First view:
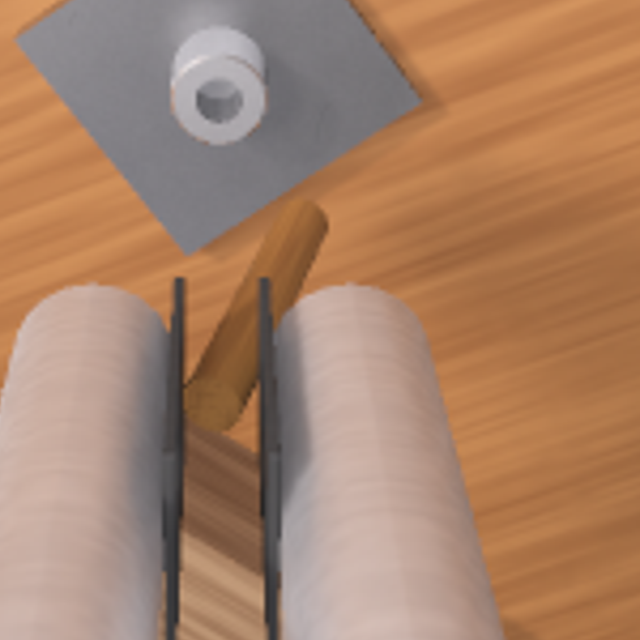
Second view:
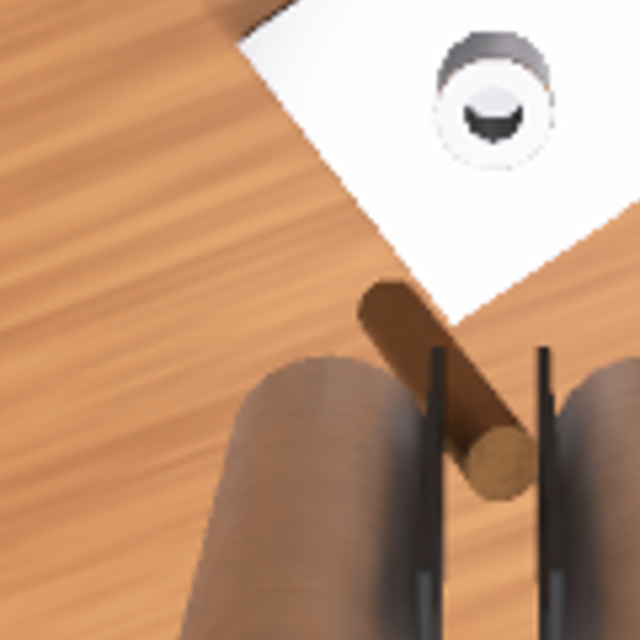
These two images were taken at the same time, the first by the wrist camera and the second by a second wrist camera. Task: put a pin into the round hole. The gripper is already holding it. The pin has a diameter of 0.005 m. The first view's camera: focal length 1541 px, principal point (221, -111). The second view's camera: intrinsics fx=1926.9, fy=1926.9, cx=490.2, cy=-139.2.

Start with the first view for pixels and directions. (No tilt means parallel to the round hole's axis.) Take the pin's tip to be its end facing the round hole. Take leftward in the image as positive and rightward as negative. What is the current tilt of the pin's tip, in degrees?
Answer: -17°

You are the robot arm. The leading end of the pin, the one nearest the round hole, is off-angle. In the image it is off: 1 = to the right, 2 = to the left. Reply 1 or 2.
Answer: 1

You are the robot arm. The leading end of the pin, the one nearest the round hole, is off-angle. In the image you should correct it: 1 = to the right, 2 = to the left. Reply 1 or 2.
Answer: 2

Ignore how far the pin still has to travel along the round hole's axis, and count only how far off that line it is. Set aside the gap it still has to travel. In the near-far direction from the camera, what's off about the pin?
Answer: It's too near the camera.

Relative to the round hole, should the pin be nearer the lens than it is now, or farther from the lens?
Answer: Farther

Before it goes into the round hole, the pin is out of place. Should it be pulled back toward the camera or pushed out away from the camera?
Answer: Pushed out

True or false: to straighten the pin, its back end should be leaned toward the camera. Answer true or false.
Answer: true

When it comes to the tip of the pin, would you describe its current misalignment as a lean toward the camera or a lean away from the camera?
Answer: Toward

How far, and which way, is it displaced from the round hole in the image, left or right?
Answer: 8 mm right
